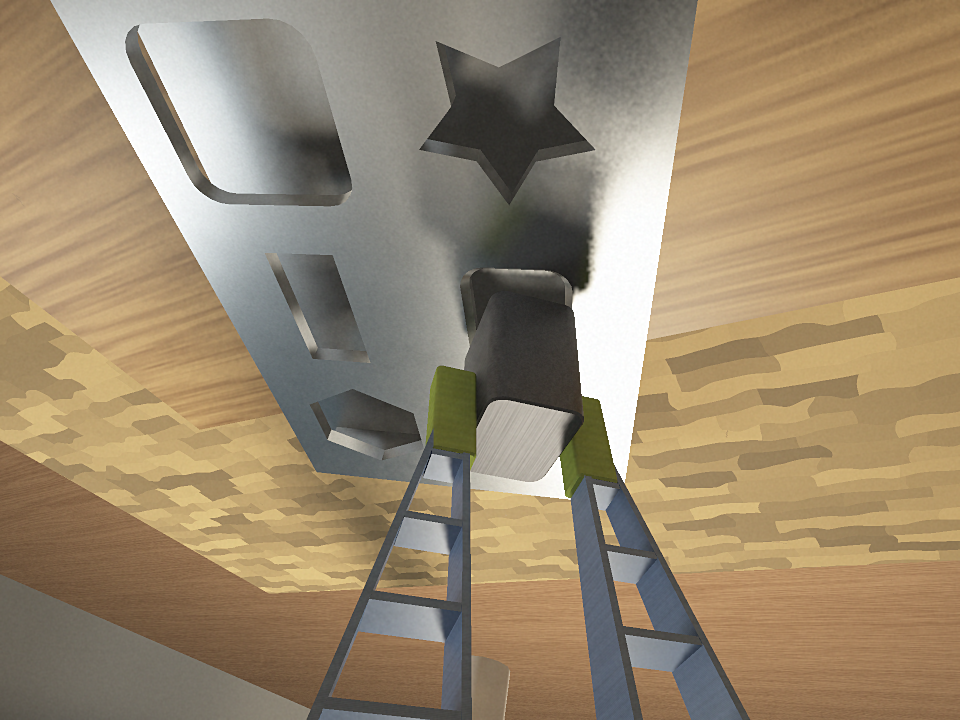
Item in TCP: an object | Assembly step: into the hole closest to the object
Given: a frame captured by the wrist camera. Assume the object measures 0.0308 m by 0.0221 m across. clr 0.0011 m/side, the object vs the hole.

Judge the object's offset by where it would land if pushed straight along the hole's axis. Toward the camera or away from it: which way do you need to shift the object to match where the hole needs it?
Toward

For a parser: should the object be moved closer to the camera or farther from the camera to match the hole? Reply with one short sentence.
It should be moved closer to the camera.

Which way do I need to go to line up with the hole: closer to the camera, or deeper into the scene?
Closer to the camera.

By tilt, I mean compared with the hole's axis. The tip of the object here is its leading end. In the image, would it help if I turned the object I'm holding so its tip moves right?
Yes

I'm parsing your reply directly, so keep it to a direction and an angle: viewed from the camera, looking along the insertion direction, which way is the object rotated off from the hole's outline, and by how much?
clockwise 22°

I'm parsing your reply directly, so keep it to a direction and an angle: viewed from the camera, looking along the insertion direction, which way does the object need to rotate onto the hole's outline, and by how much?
counterclockwise 22°
